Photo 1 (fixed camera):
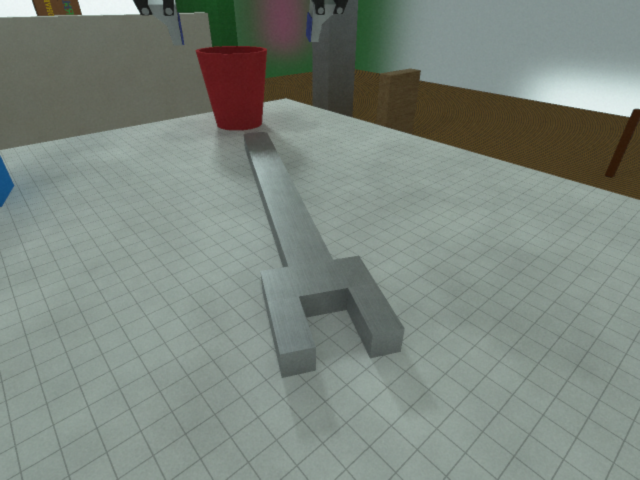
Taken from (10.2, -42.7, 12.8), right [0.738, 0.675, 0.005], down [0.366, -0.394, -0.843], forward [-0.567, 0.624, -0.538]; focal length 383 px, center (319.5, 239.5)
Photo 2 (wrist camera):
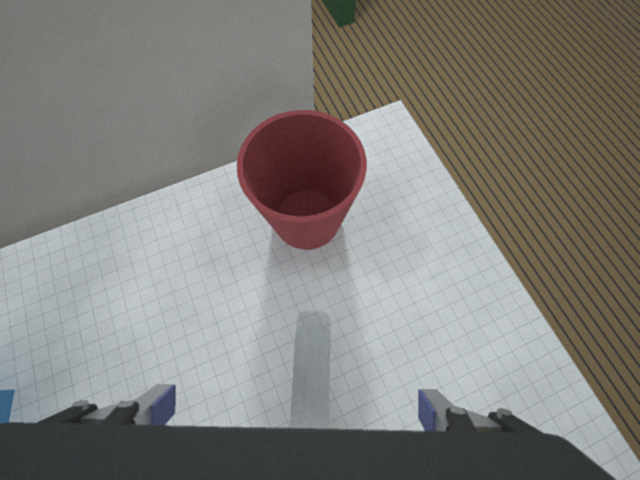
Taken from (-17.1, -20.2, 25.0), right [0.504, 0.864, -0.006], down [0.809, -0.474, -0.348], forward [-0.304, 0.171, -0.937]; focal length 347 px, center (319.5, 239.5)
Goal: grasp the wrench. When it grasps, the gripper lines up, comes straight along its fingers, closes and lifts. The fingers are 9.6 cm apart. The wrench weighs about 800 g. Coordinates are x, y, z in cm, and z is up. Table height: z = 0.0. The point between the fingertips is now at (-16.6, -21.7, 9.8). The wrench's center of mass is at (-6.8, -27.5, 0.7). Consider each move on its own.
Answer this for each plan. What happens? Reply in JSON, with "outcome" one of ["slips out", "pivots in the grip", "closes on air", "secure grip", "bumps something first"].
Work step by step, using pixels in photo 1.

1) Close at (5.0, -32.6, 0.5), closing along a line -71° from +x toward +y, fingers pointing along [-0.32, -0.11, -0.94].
Open fingertips: (350, 451) and (414, 279)
Their height above the table: 0.5 cm
Way in: clear.
The fingers overlap it by 0.9 cm from their tips.
They meet a corner or a slope.
That's too steep for friction to hold.
Answer: {"outcome": "slips out"}

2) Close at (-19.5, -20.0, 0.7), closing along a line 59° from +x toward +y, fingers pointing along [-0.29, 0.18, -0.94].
Open fingertips: (202, 145) and (300, 137)
Their height above the table: 0.7 cm
Way in: clear.
The fingers overlap it by 0.9 cm from their tips.
Width at the pads: 2.3 cm
Once gripped, the pads press on it head-on.
Weight: about 800 g
Center of mass: (284, 209)
That's more twist than the pads can resist.
Answer: {"outcome": "pivots in the grip"}

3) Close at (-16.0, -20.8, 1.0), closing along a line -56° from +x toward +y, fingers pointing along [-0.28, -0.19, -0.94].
Open fingertips: (255, 168) and (281, 133)
Their height above the table: 1.0 cm
Way in: a finger hits the wrench at (263, 165).
Answer: {"outcome": "bumps something first"}
